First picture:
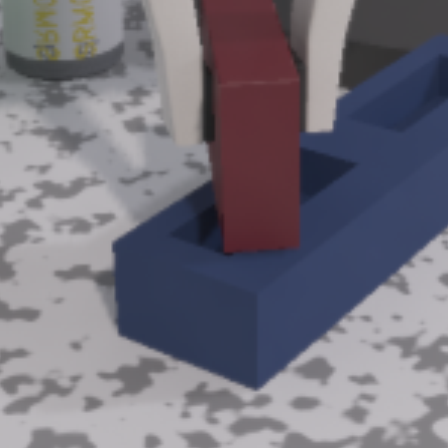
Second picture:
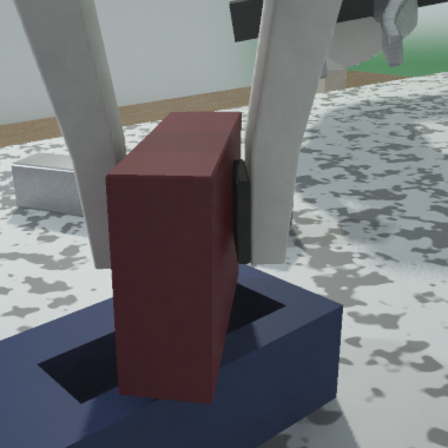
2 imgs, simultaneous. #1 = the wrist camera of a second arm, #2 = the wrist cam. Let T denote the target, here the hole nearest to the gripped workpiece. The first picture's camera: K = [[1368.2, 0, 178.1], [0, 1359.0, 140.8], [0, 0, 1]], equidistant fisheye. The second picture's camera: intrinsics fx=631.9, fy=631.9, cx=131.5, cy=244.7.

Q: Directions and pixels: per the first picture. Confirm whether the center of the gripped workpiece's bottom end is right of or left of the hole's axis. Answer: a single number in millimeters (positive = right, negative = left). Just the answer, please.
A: -3.9

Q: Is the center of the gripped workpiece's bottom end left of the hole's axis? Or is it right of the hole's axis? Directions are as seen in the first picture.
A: Left

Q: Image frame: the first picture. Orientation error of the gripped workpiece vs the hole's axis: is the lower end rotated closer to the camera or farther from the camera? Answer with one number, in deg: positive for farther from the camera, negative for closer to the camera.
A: 1

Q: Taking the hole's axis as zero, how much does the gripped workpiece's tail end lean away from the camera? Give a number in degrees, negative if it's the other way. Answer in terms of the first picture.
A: -1

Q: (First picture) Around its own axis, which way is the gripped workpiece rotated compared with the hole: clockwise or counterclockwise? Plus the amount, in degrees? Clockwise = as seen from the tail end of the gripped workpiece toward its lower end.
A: Counterclockwise, 40°

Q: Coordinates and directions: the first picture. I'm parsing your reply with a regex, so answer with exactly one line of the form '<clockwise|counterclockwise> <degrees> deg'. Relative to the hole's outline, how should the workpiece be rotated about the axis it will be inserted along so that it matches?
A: clockwise 40 deg

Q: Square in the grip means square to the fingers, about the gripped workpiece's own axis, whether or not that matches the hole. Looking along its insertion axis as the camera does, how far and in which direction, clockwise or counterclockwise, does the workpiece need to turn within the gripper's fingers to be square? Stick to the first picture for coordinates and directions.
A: It needs to turn 8° counterclockwise in the fingers.

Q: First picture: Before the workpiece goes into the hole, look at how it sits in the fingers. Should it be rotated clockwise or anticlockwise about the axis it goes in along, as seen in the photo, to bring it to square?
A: It should be rotated anticlockwise.

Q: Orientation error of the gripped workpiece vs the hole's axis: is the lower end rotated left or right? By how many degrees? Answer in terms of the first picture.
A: Right, 1°

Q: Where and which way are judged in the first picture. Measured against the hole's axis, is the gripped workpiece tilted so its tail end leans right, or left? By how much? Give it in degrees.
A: Left, 1°

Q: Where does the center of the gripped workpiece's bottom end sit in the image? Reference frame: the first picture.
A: [249, 191]

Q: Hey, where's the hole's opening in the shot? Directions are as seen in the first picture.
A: [267, 197]

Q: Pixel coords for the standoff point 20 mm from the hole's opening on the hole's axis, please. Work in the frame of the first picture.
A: [267, 113]

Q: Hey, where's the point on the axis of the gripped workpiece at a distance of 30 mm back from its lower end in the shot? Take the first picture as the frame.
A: [246, 64]

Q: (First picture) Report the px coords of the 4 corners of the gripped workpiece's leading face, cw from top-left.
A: [206, 142], [271, 137], [300, 248], [224, 253]

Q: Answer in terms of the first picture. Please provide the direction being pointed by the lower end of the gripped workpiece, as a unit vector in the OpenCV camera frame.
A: [0.04, 0.89, 0.45]

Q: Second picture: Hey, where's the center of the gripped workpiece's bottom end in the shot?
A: [188, 325]

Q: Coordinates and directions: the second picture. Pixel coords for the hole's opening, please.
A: [168, 333]

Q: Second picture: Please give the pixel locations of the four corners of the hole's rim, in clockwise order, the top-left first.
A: [36, 364], [233, 281], [286, 305], [81, 404]

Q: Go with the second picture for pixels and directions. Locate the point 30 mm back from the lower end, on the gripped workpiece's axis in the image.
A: [186, 176]

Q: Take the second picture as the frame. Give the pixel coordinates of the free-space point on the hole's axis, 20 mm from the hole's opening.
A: [164, 239]

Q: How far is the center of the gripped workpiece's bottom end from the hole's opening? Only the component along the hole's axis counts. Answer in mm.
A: 1.9 mm

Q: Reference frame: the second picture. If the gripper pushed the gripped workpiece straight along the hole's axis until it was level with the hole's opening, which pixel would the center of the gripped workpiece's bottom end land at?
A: [189, 333]

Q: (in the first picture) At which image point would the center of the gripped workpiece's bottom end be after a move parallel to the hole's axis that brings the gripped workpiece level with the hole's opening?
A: [249, 199]

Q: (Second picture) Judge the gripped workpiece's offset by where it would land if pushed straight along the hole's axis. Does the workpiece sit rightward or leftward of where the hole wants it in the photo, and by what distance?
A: Rightward, 4.0 mm

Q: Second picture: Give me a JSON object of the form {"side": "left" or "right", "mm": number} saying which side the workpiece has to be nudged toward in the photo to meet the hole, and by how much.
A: {"side": "left", "mm": 4.0}
